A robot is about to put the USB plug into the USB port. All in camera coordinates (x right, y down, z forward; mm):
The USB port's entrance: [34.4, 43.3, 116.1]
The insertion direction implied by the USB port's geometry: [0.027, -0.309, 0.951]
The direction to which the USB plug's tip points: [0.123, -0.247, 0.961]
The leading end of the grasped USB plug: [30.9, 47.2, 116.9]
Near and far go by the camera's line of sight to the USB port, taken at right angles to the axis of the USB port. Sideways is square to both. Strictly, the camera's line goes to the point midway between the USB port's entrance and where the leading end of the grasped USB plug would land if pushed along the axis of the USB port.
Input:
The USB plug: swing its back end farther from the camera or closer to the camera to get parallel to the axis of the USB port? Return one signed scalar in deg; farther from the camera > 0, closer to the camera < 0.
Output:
5
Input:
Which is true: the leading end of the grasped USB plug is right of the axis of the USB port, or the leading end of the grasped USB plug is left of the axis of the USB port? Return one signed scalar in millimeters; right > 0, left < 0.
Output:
-5
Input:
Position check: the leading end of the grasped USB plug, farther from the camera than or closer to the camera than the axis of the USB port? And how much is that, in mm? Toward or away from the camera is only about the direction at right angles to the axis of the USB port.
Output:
2 mm farther
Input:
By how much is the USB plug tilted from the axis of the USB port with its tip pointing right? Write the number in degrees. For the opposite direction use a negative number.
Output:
4
